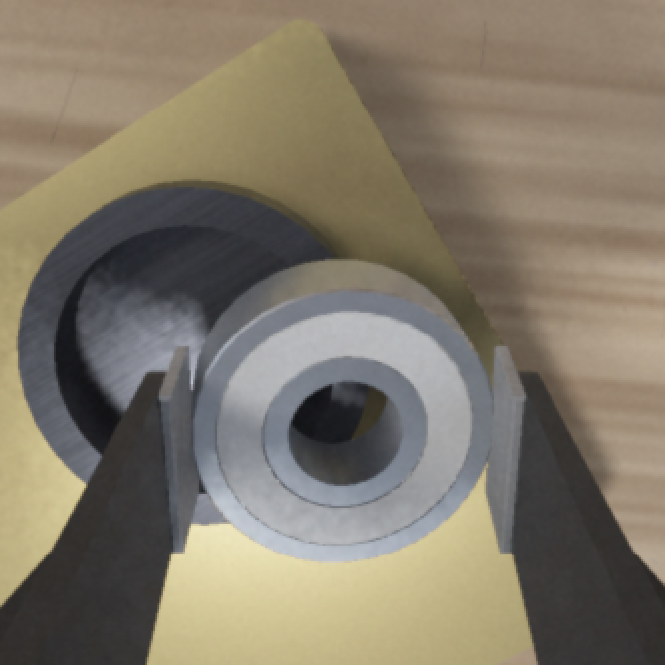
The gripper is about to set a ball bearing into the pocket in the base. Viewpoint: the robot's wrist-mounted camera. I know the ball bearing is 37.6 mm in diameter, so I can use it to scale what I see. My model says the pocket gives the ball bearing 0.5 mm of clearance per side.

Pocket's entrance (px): [194, 365]
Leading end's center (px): [335, 395]
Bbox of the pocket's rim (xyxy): [53, 226, 333, 492]
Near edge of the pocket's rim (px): [222, 229]
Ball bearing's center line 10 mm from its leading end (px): [344, 428]
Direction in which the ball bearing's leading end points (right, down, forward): [-0.12, -0.41, 0.91]
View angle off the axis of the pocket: 19°
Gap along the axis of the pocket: 5.5 mm
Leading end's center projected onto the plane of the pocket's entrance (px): [335, 382]
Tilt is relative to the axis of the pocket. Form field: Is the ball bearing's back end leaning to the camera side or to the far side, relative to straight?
The back end leans 3° to the far side.
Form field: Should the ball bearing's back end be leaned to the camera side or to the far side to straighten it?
The back end should be leaned 3° to the camera side.
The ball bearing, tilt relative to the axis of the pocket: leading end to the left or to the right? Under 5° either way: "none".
Left
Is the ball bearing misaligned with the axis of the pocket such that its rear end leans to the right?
Yes
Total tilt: 9°
